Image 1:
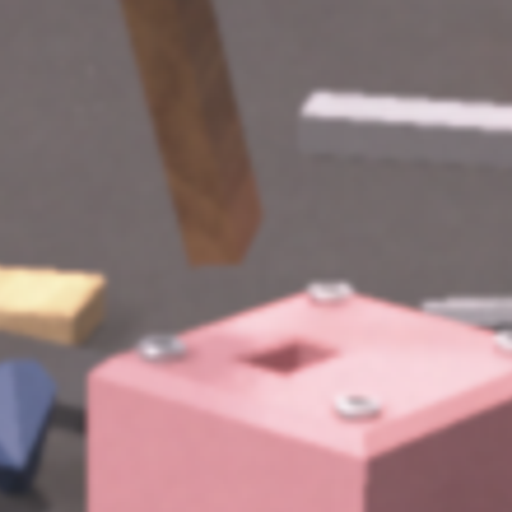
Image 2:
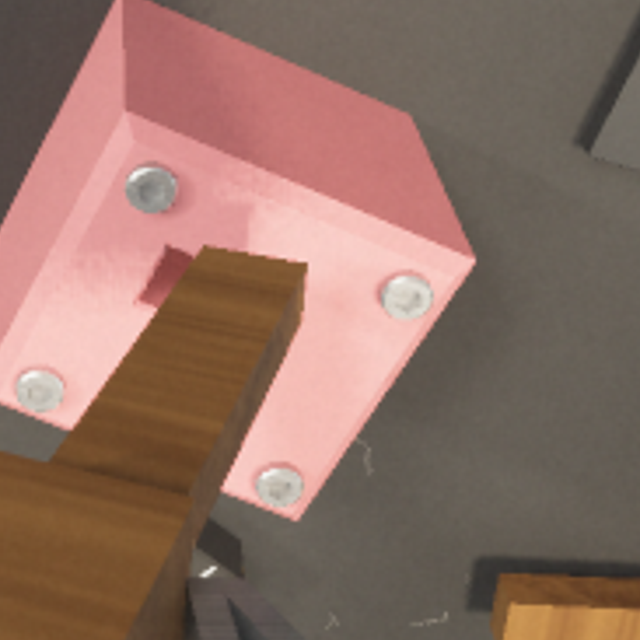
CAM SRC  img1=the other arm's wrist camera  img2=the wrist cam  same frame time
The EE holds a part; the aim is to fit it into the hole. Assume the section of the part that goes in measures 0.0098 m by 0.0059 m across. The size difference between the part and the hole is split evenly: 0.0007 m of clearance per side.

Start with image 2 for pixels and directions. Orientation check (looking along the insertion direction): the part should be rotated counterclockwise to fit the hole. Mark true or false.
False

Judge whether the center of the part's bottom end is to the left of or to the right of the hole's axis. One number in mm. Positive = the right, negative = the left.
5.1

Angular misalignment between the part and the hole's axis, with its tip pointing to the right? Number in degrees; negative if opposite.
17

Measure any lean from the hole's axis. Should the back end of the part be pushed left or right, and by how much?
Right, 17°

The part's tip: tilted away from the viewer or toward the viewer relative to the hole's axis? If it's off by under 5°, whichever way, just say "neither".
away

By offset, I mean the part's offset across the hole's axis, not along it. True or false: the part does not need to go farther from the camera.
False

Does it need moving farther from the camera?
Yes.
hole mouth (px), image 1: (292, 354)
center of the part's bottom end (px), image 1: (227, 241)
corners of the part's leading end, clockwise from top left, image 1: (213, 217), (264, 216), (240, 265), (189, 266)
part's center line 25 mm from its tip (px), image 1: (177, 44)
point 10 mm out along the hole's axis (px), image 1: (294, 268)
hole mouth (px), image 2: (202, 296)
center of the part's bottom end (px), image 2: (252, 283)
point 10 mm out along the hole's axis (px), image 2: (208, 352)
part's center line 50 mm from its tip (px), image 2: (71, 588)
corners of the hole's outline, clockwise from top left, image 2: (169, 248), (267, 289), (234, 343), (138, 303)
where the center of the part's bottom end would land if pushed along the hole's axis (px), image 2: (242, 224)
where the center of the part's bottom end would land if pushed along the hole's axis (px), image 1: (225, 336)

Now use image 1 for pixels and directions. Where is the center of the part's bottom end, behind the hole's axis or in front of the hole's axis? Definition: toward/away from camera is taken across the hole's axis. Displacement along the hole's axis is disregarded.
behind
